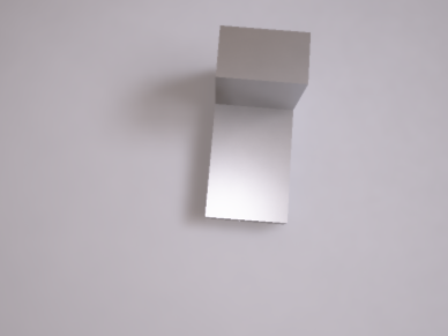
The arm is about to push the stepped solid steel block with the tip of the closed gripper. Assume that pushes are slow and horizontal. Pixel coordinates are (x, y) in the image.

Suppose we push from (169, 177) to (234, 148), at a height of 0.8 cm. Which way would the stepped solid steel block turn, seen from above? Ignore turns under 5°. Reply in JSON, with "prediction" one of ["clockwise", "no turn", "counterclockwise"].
{"prediction": "counterclockwise"}
